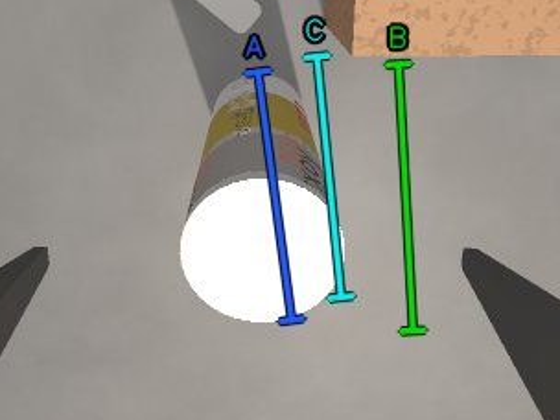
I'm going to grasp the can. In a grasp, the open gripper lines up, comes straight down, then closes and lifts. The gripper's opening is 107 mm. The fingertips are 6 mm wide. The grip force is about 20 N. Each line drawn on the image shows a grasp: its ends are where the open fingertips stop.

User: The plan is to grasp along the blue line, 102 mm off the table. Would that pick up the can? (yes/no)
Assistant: yes
